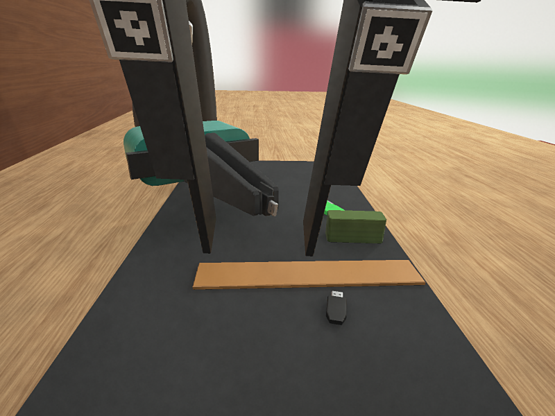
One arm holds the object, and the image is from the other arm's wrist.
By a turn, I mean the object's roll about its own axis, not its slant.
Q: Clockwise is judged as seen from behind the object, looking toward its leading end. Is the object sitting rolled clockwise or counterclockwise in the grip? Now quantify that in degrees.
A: counterclockwise, 12 degrees
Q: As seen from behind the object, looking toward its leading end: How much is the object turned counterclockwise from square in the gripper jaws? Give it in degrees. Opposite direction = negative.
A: +12
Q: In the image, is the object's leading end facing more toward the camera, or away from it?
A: toward
